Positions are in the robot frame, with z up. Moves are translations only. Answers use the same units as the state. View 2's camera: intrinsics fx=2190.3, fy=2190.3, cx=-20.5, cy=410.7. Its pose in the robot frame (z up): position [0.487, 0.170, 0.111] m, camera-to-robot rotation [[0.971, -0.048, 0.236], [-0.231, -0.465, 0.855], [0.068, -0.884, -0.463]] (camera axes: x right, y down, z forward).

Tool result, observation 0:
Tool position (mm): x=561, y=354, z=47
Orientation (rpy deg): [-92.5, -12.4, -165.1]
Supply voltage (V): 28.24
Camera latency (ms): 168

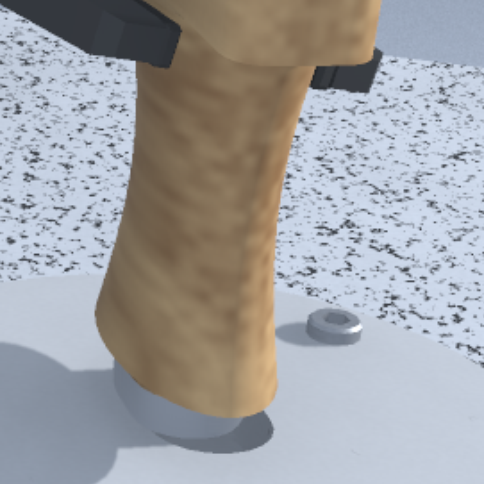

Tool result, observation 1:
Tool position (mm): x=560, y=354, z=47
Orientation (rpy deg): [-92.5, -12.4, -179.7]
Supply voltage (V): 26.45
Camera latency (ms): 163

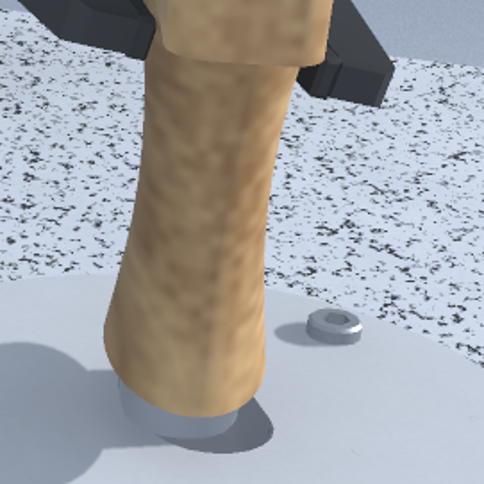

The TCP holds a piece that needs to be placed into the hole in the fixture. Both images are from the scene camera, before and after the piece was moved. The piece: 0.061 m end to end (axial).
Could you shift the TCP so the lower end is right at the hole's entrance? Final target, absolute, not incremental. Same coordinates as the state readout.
x=562, y=352, z=47
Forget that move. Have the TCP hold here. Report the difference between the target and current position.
x=0, y=0, z=0
